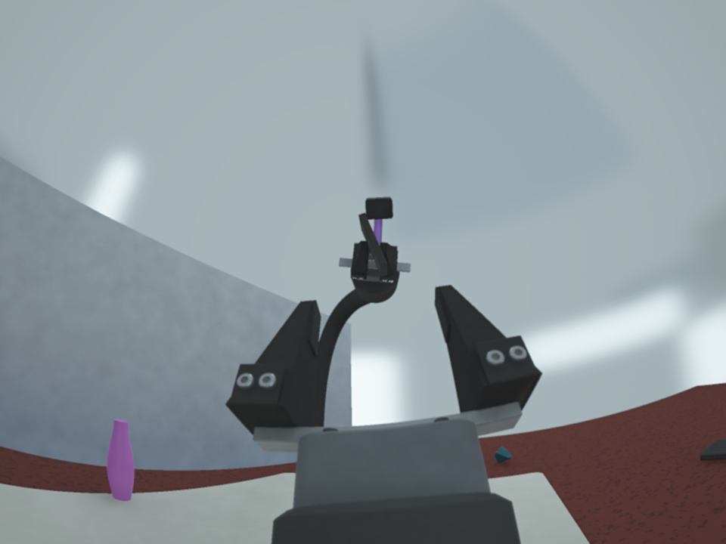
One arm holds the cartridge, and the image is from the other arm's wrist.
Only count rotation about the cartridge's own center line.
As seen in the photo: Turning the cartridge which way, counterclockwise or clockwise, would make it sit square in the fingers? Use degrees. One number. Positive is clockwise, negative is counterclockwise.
27.2
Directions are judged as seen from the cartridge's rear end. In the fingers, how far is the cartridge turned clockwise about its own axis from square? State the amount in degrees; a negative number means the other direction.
27.2
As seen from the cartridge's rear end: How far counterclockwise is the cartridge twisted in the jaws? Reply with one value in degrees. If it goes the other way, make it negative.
-27.2
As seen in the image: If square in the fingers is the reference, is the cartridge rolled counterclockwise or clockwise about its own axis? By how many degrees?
counterclockwise, 27.2 deg
